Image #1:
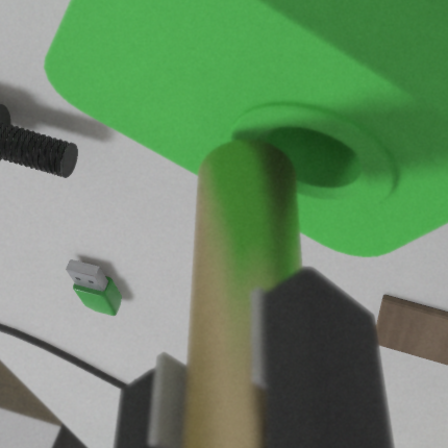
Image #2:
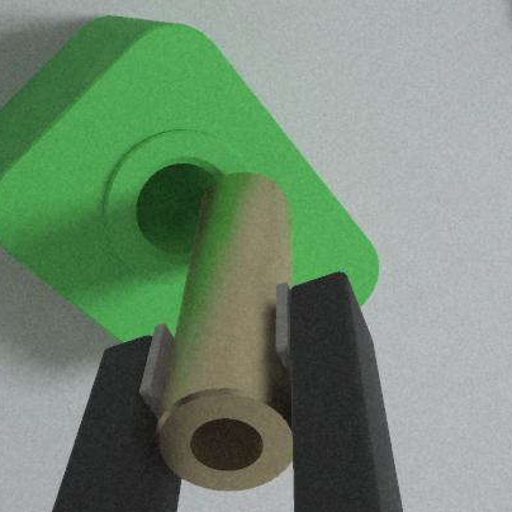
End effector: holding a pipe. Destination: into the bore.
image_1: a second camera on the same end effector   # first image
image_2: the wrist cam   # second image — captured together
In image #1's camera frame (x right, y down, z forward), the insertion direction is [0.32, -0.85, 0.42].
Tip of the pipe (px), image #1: [246, 179]
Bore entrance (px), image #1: [309, 164]
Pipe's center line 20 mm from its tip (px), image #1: [247, 266]
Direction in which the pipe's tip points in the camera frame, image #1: [0.00, -0.69, 0.72]
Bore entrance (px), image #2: [184, 211]
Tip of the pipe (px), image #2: [245, 214]
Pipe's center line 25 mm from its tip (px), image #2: [239, 292]
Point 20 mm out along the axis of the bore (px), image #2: [227, 245]
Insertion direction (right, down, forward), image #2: [-0.46, -0.39, 0.80]
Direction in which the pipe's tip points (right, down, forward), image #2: [-0.04, -0.59, 0.81]
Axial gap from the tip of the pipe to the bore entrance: 3.7 mm
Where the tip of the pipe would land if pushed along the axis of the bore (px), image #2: [237, 209]
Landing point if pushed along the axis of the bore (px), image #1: [254, 161]
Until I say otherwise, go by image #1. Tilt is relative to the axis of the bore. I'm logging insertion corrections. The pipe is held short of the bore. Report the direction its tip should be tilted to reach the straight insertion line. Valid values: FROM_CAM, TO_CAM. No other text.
TO_CAM
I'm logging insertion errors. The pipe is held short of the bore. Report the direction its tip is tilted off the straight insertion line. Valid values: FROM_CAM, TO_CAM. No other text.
FROM_CAM
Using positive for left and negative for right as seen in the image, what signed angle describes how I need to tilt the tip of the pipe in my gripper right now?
-14°
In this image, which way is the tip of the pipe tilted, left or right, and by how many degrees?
Left, 14 degrees
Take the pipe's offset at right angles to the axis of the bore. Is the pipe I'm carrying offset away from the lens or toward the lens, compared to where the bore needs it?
It's offset away from the lens.
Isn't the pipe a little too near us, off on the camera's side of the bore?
No
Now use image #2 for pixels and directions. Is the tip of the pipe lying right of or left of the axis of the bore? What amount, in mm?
9.7 mm right
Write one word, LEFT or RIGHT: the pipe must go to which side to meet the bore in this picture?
LEFT
